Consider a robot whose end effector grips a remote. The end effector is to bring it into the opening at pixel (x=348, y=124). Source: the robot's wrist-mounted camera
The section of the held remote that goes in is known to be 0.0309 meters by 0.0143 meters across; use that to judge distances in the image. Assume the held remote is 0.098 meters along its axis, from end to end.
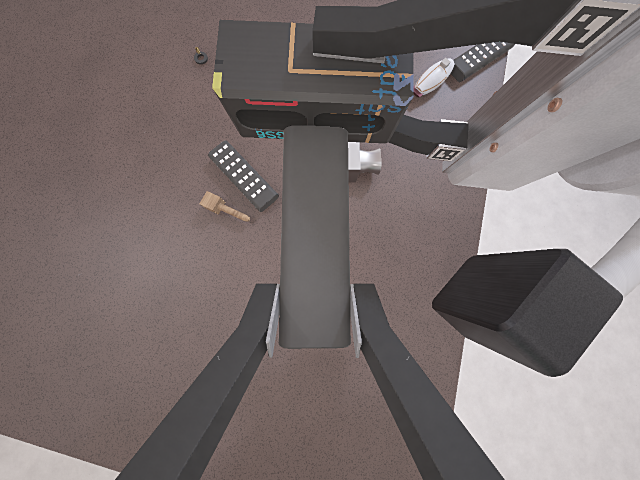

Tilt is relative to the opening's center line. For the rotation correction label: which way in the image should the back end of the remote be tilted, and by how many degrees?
Left, 3°

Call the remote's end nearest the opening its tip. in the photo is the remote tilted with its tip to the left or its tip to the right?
left

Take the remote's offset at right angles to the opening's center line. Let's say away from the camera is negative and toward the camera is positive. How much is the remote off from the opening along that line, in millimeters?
-7 mm

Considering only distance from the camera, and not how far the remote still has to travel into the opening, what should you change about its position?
Move it closer to the camera

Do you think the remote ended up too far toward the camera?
No

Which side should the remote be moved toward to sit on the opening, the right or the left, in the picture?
right

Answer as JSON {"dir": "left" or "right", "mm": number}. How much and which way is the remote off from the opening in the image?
{"dir": "left", "mm": 15}

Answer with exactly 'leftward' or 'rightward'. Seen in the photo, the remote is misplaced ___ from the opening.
leftward

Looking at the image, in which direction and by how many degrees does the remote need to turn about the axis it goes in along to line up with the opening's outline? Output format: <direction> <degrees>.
counterclockwise 3

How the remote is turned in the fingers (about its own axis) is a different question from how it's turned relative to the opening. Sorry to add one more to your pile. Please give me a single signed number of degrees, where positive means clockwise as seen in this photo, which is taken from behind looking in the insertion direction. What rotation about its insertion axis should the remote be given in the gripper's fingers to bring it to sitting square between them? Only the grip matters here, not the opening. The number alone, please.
-3

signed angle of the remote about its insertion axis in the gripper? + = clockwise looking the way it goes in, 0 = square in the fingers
+3°
